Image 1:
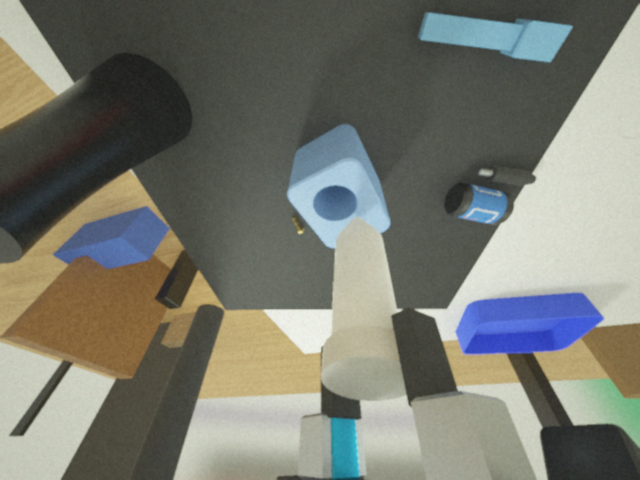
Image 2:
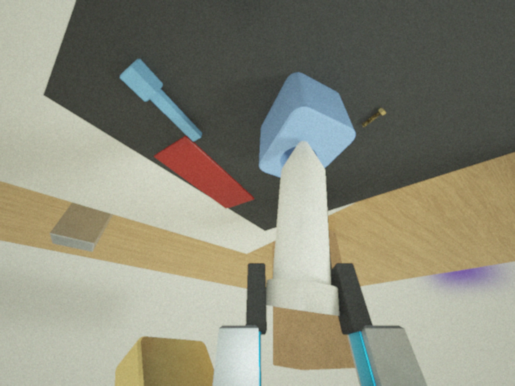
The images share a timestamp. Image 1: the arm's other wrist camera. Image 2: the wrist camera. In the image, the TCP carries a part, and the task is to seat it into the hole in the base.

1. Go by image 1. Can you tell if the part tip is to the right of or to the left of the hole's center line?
right
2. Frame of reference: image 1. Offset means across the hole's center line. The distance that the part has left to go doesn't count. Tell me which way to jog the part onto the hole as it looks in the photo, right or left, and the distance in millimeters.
Left, 13.8 millimeters
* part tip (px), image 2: (303, 144)
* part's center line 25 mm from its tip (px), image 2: (302, 173)
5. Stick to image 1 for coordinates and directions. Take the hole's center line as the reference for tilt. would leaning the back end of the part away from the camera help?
yes
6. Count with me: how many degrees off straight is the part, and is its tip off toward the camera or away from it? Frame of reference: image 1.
9 degrees, away from the camera.
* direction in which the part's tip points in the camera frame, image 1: [0.08, -0.60, 0.79]
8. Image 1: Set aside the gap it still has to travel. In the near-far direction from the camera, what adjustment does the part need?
Move it nearer the camera.
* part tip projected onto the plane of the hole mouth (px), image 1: (356, 217)
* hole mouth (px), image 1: (335, 204)
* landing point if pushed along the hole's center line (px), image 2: (302, 141)
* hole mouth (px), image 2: (298, 160)
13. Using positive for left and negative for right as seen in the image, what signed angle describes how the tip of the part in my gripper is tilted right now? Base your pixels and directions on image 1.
-2°
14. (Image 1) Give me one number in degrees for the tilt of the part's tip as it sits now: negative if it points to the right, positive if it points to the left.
-2°
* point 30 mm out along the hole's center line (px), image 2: (302, 190)
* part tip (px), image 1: (357, 221)
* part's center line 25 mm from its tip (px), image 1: (359, 243)
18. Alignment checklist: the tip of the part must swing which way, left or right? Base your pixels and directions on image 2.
left
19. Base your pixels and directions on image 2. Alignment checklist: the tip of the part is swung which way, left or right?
right
